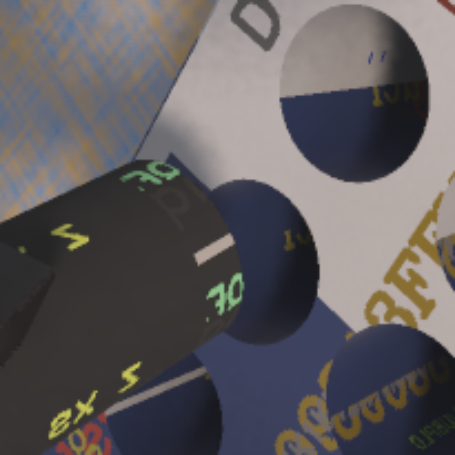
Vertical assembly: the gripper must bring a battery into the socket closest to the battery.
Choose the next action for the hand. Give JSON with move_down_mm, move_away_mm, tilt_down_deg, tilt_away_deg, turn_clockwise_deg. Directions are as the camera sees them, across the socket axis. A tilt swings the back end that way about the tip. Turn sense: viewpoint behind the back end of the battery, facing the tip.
{"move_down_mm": 3.6, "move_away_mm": 7.4, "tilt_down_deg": -12, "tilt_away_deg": -10, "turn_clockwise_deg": 0}
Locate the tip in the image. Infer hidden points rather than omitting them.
(173, 248)
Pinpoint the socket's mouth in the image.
(250, 262)
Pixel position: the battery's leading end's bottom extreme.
(213, 334)
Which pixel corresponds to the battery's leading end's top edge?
(132, 160)
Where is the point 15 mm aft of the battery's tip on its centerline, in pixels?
(44, 321)
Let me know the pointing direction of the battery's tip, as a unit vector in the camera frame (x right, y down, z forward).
[0.56, -0.31, 0.77]
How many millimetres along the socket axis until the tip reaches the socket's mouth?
18.9 mm
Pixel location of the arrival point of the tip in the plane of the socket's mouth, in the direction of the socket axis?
(291, 215)
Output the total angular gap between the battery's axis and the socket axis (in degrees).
16°
